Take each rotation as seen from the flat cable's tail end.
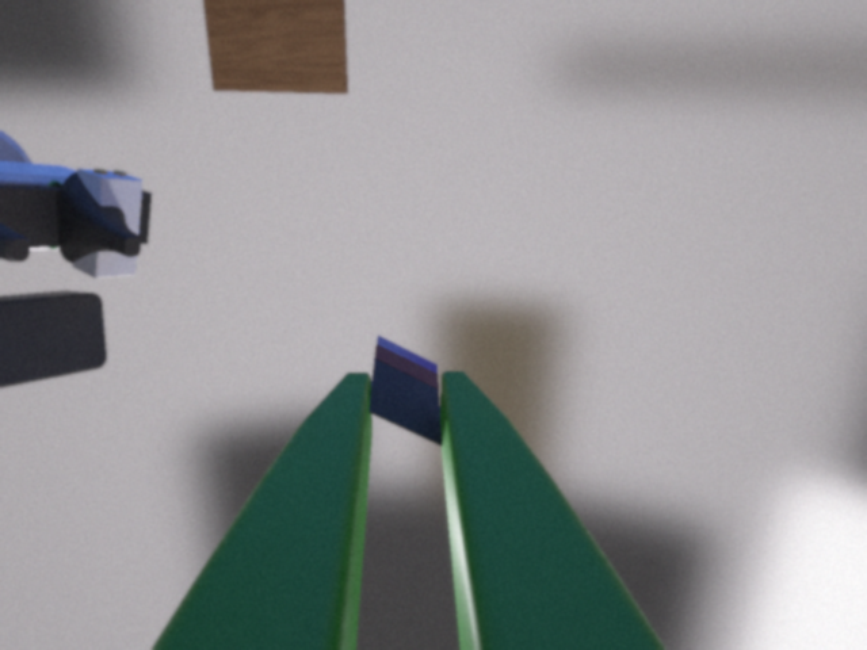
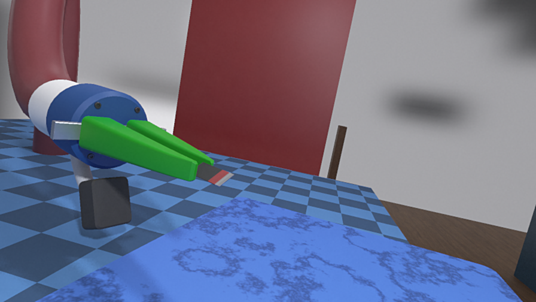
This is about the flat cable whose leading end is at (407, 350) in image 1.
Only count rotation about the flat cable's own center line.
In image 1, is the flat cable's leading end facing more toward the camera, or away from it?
away
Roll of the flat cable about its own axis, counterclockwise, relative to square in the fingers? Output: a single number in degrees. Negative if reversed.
-29
